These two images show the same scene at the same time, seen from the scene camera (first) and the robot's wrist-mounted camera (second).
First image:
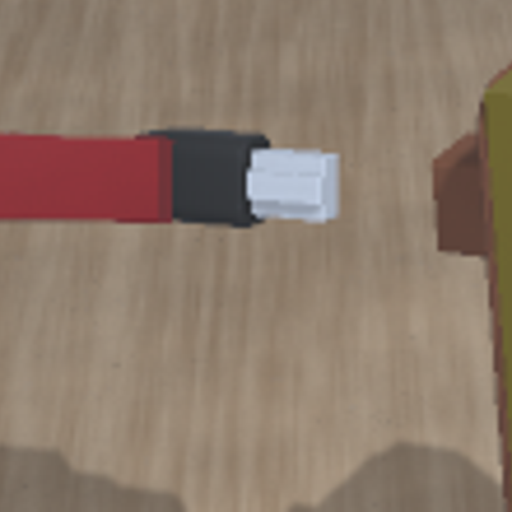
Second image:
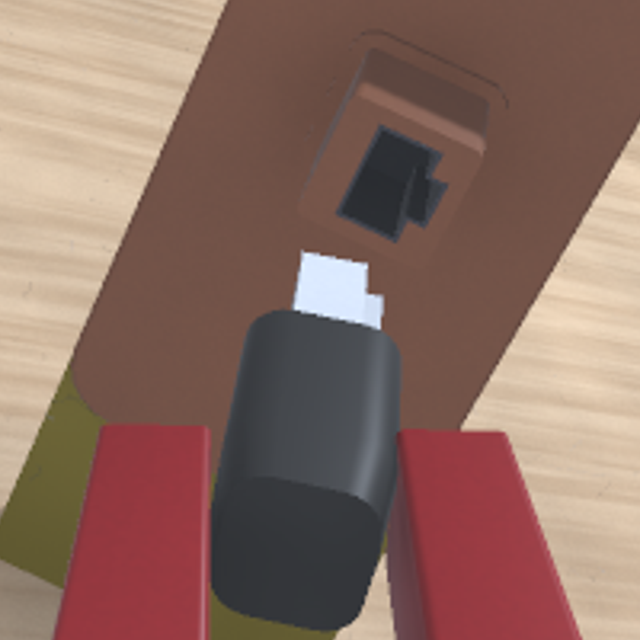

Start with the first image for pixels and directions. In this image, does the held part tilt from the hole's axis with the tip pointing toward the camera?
No

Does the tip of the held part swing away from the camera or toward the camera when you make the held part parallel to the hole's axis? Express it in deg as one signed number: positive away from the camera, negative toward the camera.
-5

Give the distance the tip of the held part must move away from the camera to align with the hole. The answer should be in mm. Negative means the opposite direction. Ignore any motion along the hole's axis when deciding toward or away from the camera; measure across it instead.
-4

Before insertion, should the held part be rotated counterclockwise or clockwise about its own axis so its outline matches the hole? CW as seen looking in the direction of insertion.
Clockwise

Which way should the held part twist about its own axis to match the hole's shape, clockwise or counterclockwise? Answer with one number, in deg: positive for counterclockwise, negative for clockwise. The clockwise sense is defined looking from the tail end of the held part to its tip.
-13

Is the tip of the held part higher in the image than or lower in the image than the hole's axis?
Lower

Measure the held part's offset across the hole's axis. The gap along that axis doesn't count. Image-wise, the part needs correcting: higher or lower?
Higher
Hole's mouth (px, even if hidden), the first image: (453, 191)
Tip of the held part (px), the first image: (331, 187)
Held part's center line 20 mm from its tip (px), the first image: (232, 178)
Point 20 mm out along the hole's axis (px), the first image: (354, 179)
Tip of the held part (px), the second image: (325, 305)
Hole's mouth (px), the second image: (388, 184)
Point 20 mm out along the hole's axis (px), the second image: (367, 264)
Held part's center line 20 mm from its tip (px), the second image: (311, 419)
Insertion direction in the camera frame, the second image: [0.22, -0.35, 0.91]
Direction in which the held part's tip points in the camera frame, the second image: [0.14, -0.38, 0.91]
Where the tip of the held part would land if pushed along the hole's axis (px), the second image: (357, 196)
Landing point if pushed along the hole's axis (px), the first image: (461, 203)

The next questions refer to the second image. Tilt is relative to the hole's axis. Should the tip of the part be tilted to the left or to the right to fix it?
The tip should be tilted to the right.

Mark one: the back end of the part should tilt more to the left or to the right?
left

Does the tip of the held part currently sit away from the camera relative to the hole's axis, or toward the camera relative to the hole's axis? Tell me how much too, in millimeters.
3 mm away
